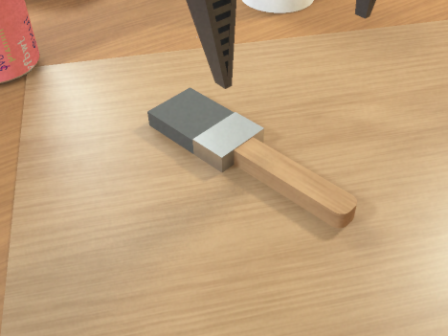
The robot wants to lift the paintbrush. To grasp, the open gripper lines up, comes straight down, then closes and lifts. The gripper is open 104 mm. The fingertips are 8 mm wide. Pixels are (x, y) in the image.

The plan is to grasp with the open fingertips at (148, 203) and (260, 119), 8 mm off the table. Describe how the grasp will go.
It's held firmly, and lifts cleanly.
